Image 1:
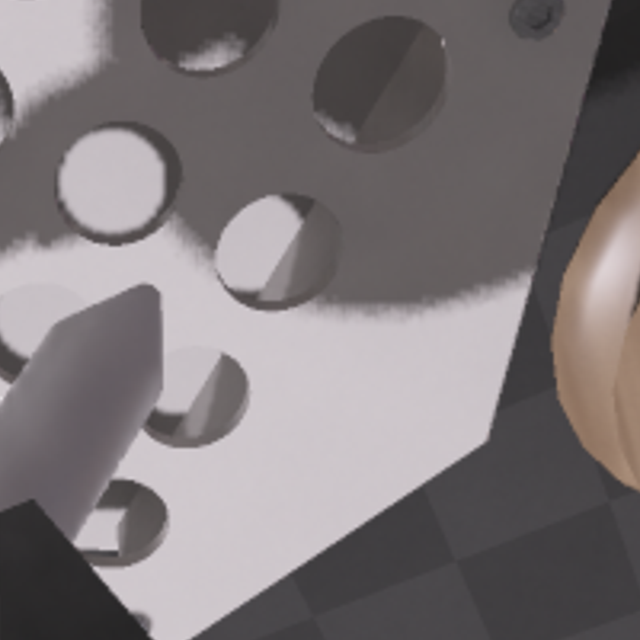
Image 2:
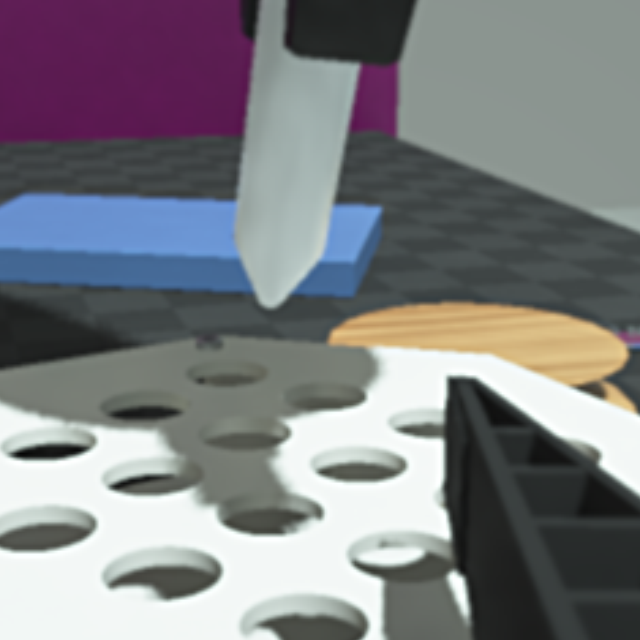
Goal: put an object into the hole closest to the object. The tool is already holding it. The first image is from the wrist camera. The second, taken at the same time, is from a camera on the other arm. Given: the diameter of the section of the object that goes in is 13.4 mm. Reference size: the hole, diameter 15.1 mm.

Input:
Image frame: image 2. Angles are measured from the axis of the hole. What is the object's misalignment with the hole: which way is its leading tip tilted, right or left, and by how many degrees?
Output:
Left, 7 degrees
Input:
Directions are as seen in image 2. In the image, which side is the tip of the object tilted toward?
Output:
Left
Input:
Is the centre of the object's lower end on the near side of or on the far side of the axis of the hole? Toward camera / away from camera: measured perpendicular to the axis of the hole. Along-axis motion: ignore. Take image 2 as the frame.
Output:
far side
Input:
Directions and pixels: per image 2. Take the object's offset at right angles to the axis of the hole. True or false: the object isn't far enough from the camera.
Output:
False
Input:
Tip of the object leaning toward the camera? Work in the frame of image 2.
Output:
No
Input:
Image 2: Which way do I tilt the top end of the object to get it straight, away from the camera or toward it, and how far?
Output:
Away from the camera, 29 degrees
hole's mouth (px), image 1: (118, 185)
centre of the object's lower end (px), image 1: (147, 296)
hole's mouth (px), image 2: (245, 433)
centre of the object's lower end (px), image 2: (269, 300)
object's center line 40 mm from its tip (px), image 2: (304, 74)
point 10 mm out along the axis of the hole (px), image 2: (244, 373)
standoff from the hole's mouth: 21.4 mm
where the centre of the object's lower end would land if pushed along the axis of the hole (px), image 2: (271, 430)
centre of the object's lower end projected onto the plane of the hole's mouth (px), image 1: (134, 214)
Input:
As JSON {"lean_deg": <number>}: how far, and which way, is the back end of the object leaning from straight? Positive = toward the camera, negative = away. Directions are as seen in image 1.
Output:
{"lean_deg": -9}
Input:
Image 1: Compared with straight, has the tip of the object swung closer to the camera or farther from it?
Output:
closer
